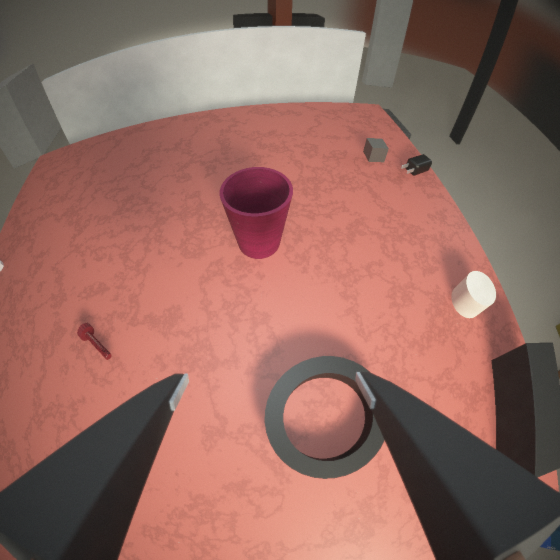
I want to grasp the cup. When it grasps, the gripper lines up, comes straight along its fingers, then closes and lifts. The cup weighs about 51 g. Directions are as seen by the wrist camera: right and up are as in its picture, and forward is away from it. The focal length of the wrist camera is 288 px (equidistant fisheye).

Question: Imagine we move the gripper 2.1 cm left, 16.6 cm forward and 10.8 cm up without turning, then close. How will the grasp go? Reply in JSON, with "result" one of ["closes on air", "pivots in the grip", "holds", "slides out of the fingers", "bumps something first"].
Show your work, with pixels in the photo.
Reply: Open fingertips: (217, 227) and (297, 226)
Their height above the table: 2.7 cm
Way in: clear.
The fingers overlap it by 5.3 cm from their tips.
Width at the pads: 5.5 cm
Once gripped, the pads press on it about 10° from head-on.
Weight: about 51 g
Center of mass: (257, 219)
The pads can hold that.
Answer: {"result": "holds"}
